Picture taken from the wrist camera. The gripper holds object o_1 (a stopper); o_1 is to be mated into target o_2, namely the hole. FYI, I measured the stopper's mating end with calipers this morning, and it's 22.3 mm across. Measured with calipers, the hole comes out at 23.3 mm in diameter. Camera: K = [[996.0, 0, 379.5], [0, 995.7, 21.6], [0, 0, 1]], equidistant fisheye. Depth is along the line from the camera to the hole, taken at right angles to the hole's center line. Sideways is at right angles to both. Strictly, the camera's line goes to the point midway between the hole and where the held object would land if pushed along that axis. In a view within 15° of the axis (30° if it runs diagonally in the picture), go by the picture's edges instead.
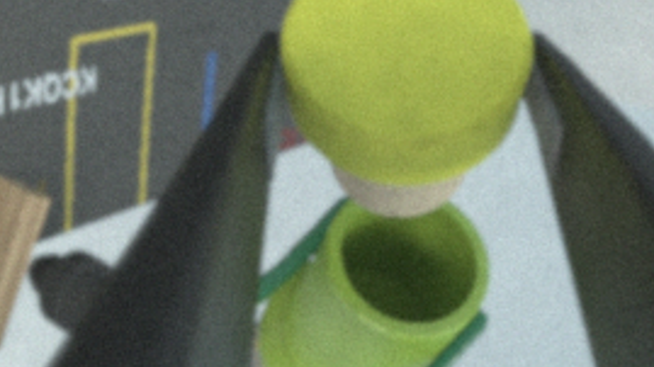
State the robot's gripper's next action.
Tilt the stopper's rear end 11 degrees right and 10 degrees away from the camera, pivoting on its leading end. Shift the stopper 10.0 mm right and 3.3 mm towards the camera. Then slide it straight in.
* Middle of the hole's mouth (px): (410, 257)
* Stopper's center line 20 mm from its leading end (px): (404, 82)
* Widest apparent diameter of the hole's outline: 142 px
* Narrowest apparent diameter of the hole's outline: 121 px
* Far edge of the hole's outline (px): (440, 207)
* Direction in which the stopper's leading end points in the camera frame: [-0.02, 0.59, 0.81]
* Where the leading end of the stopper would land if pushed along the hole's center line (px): (367, 211)
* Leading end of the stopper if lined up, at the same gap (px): (447, 204)
